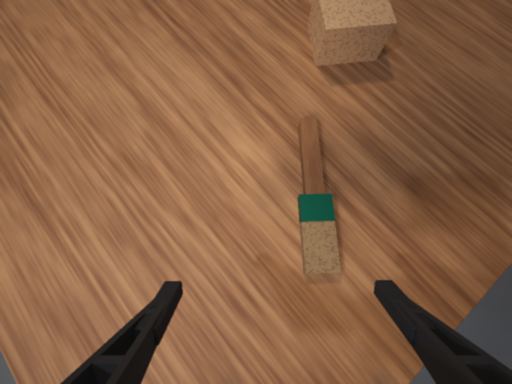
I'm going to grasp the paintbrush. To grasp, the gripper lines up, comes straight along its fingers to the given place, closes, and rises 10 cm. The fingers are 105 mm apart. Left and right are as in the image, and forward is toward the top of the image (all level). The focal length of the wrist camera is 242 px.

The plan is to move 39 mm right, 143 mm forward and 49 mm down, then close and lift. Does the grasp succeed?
No.
